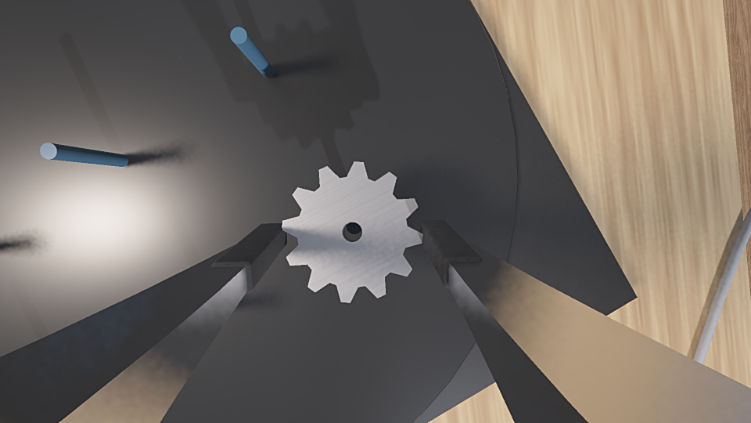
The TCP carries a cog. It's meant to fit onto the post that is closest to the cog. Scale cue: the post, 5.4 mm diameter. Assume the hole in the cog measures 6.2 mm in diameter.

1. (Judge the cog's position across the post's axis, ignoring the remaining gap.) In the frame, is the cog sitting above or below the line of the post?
Below

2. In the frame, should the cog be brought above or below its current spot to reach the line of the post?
Above

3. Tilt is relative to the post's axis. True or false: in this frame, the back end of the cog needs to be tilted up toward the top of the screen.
False

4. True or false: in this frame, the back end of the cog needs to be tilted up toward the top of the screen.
False
